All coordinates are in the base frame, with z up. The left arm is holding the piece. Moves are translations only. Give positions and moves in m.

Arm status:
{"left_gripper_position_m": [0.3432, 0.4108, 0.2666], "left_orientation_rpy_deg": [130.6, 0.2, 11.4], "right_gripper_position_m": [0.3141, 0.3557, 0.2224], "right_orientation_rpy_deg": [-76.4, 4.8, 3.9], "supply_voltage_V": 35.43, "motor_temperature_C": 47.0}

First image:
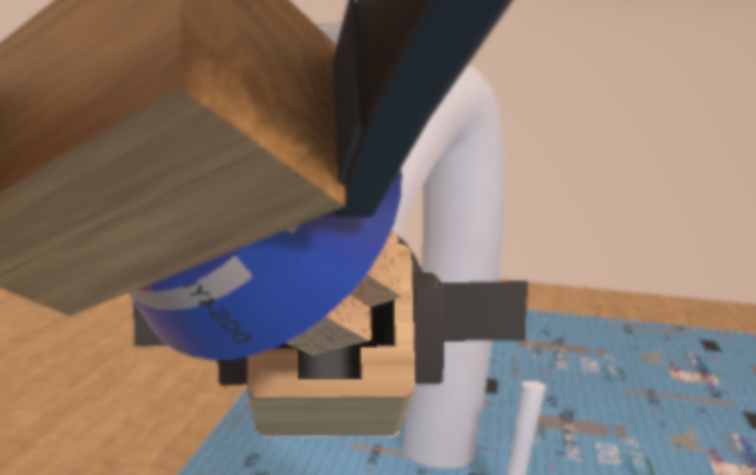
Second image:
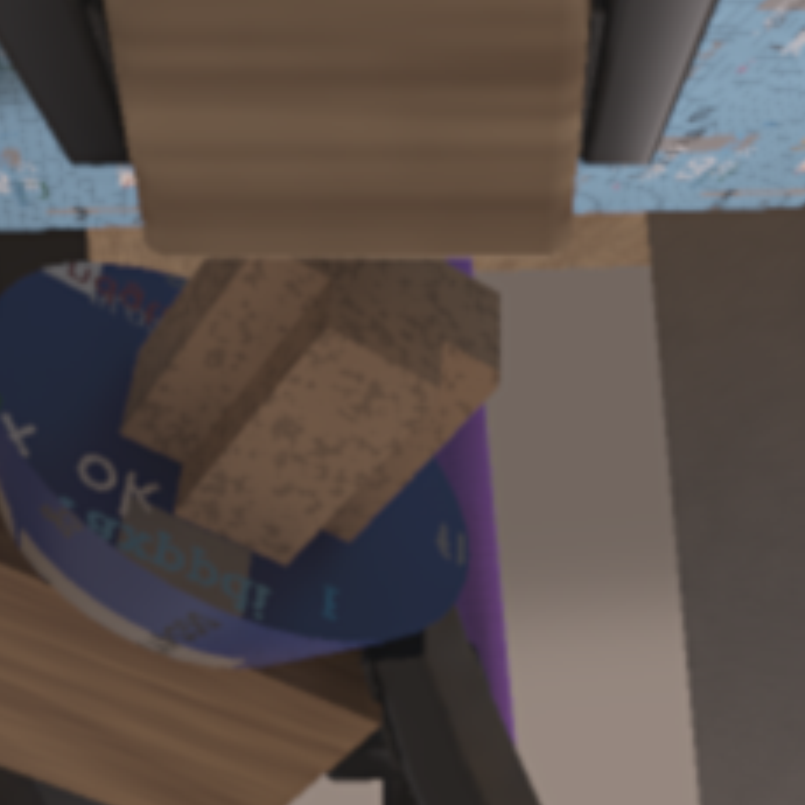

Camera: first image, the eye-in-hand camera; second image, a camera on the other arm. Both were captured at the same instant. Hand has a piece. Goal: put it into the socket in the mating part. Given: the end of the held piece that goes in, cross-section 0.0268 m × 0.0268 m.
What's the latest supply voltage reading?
35.43 V
